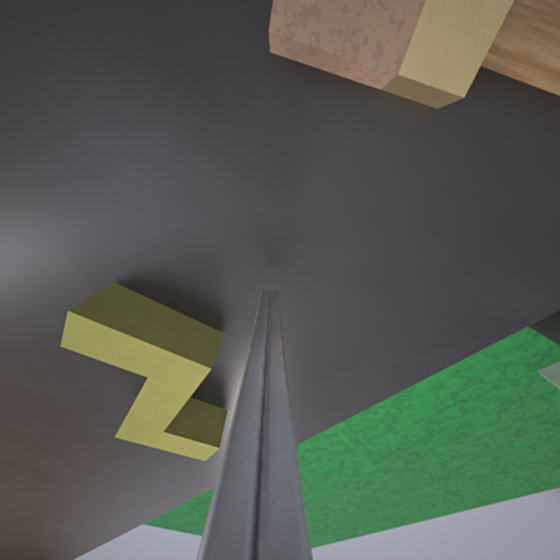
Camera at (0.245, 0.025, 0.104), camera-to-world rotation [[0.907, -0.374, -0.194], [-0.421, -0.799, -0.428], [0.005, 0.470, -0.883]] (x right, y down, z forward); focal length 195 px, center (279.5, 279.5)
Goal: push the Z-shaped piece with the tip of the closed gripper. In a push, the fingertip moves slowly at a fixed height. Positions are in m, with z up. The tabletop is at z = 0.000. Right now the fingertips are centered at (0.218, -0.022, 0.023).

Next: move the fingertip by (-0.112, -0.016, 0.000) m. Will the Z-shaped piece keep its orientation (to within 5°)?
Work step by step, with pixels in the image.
The push goes from (270, 298) to (125, 378).
In the image, it goes mostly left.
The center of mass is at (167, 387). Projected to the push's height, it's at (160, 399).
The push's line passes above the center of mass.
Pushing left, above the center of mass, turns it counterclockwise.
Answer: No
